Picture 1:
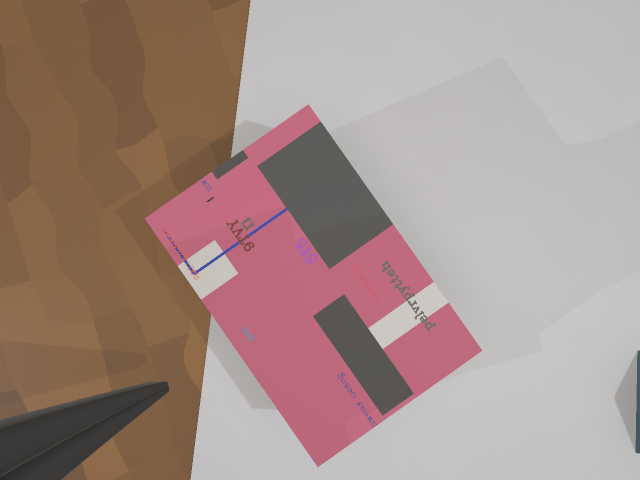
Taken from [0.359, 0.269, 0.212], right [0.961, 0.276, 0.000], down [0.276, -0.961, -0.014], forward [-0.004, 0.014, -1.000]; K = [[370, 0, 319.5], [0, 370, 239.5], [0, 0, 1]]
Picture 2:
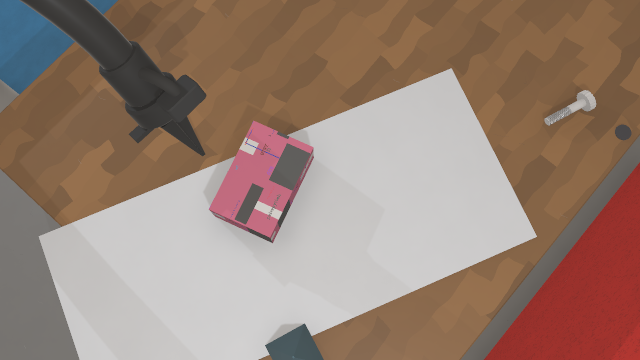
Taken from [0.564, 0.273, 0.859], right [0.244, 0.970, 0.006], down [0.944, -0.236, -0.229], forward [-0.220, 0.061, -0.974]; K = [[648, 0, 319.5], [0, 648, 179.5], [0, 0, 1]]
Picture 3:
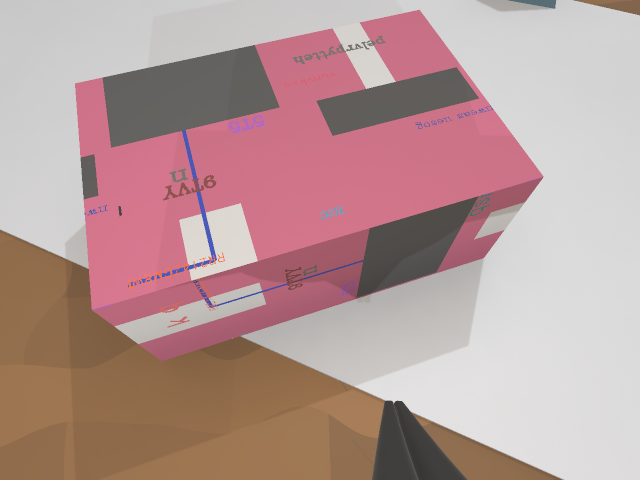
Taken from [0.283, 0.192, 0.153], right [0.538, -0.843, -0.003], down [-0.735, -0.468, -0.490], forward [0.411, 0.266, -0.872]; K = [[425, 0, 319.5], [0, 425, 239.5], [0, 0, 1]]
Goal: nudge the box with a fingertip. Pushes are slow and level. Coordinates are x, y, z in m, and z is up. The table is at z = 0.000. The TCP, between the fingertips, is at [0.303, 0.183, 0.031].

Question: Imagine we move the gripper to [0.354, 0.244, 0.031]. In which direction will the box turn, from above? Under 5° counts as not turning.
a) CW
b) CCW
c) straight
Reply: c
